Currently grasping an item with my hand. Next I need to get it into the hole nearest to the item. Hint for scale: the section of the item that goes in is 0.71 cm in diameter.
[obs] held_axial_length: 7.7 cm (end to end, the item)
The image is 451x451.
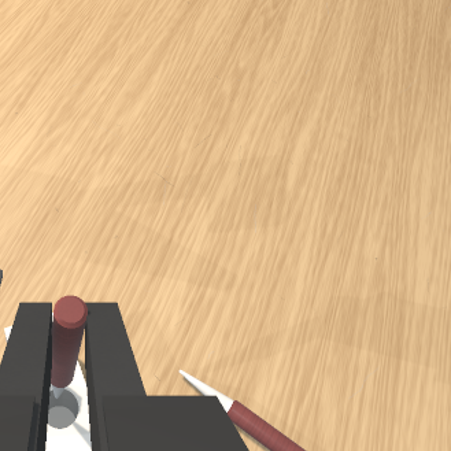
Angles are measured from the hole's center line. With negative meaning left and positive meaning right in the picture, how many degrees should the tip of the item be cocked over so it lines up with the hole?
2°
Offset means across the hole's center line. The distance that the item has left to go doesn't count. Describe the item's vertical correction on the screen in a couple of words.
Move it down
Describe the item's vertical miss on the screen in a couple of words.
Too far up
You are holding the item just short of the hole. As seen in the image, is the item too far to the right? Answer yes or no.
No
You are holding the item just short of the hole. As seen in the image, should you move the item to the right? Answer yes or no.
Yes
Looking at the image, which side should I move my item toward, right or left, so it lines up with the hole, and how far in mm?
Right, 1 mm
